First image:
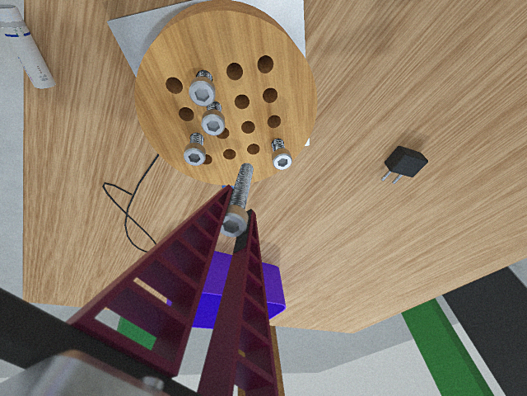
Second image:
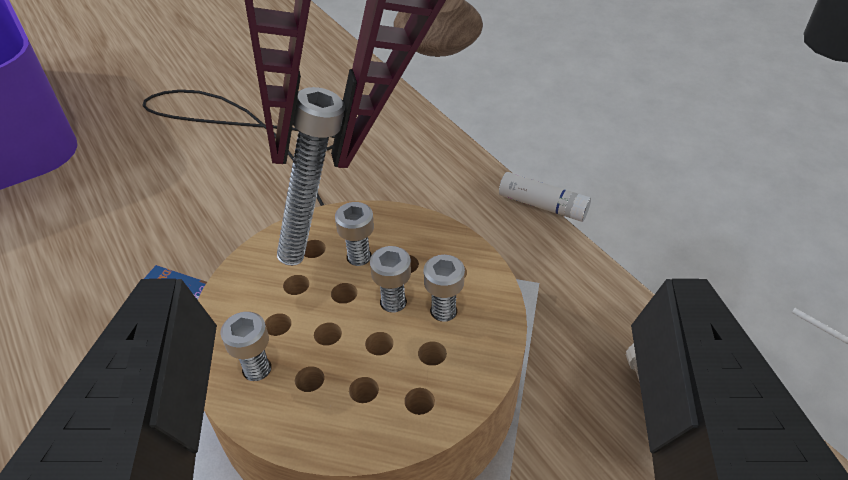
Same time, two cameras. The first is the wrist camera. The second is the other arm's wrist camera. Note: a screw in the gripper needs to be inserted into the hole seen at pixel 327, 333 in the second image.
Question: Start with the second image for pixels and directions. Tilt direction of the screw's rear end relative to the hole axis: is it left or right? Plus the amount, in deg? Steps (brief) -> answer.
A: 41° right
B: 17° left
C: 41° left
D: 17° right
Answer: Tip at (290,256)
50 mm back along its center line: (311,146)
If it were straight, that would be at (264,148)
The difference has a component of 46.3 px right
At about 3.23 px/mm, that's 46.3 / 3.23 = 14.3 mm
Its rear end leans asin(14.3 / 50) = 17° that way, so its tip points left
Answer: D
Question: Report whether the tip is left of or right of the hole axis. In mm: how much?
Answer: Left, 7.6 mm
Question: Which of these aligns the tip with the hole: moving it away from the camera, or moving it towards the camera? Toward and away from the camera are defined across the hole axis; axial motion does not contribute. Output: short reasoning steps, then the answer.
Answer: The second image: tip at (290,256), hole at (327,333)
The first image: tip at (246,168), hole at (248,127)
Let g be the gap along the axis, d the offset away from the second image's camera, and s the offset to the right in the second image
s ≈ -7.6 mm
In the second image it looks 30.2 mm out along the axis: 0.6 g + 0.8 d + 0.02 s = 30.2
In the first image it looks -5.2 mm across the axis (right is positive): -0.83 d - 0.56 s = -5.2
Solving: g = 35.4 mm, d = 11.4 mm
Answer: Towards
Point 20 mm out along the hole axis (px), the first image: (250,141)
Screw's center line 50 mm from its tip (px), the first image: (236,207)
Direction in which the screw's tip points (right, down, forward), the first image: [0.06, -0.54, 0.84]
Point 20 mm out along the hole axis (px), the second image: (321,302)
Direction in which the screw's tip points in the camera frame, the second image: [-0.26, 0.72, 0.65]
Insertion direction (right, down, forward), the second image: [0.02, 0.69, 0.72]
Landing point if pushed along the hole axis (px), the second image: (303,316)
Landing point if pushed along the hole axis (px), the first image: (243,142)
